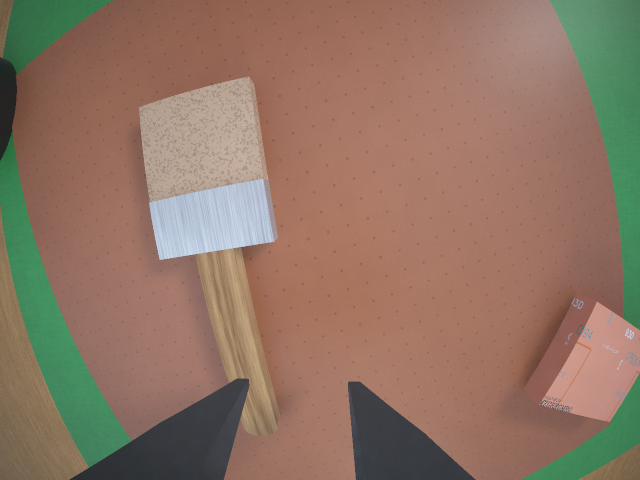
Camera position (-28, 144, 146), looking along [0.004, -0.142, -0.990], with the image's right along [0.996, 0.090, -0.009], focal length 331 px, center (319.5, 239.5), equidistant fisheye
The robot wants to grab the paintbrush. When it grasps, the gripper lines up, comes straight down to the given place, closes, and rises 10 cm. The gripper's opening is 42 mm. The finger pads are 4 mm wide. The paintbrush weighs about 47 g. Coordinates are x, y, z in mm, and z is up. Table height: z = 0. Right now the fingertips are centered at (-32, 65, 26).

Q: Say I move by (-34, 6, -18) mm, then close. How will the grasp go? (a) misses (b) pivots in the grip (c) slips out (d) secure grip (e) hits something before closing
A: d

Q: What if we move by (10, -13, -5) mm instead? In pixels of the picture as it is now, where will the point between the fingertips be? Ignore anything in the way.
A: (318, 404)

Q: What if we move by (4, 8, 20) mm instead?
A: (307, 395)

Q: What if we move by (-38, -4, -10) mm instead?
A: (218, 368)
